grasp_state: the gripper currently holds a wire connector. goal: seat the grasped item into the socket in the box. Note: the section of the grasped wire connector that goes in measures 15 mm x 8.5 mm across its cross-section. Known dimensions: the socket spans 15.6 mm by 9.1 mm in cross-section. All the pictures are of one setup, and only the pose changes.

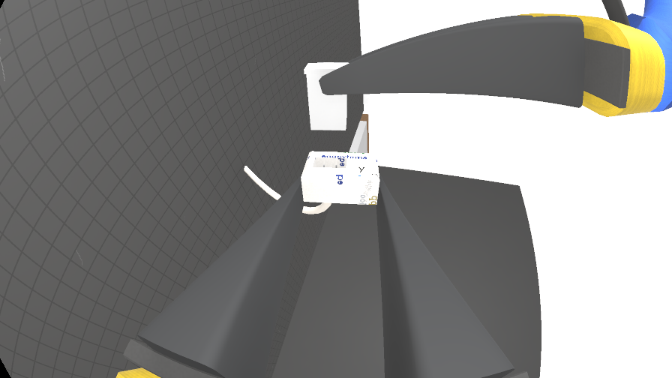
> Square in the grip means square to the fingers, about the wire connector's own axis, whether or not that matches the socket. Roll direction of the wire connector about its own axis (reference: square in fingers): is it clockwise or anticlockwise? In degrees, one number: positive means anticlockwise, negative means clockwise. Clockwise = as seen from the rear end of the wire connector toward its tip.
-0.1
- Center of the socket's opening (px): (330, 162)
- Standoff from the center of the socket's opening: 1.83 cm

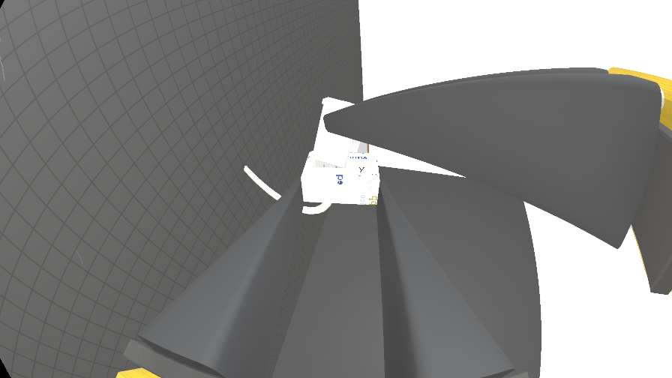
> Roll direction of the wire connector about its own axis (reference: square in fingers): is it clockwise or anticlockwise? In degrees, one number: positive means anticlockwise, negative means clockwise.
26.5
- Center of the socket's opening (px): (330, 162)
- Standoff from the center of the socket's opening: 0.22 cm

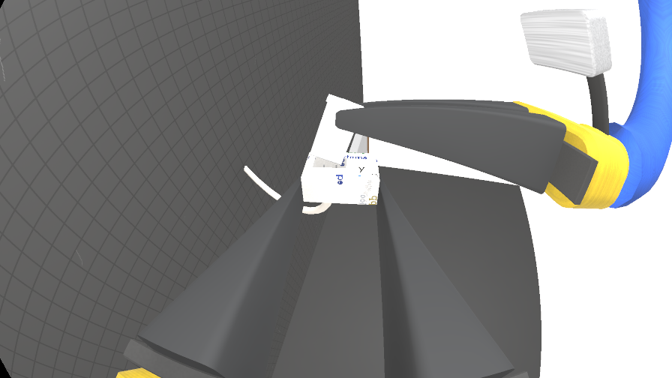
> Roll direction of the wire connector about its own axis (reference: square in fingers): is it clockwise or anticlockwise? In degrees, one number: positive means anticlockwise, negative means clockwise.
0.0
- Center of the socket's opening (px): (330, 162)
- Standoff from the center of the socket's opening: 0.30 cm

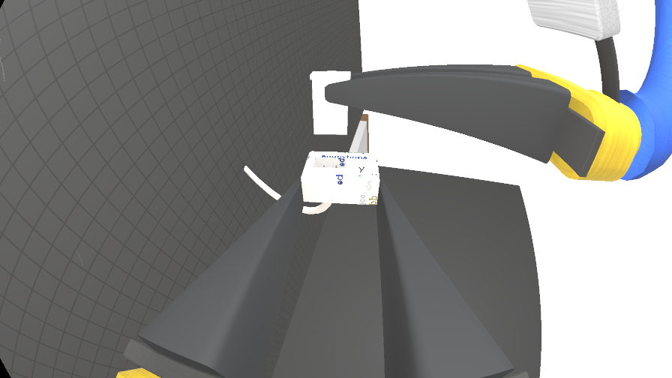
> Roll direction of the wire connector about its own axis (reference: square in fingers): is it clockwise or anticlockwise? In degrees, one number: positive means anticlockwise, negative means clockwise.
1.5
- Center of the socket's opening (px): (330, 162)
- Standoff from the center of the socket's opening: 1.36 cm

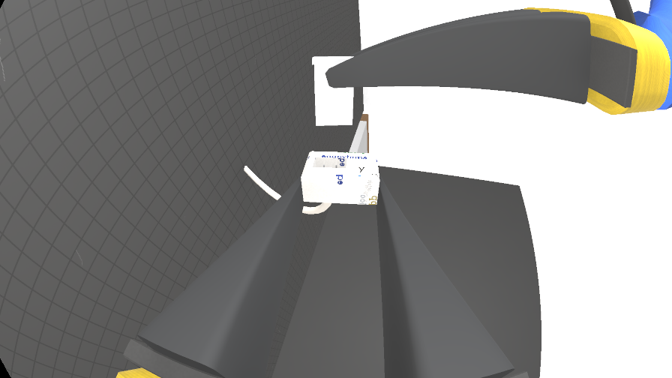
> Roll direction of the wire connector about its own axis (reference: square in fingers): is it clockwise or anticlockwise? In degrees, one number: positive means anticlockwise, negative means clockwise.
8.0
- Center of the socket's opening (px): (330, 162)
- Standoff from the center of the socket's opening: 2.12 cm
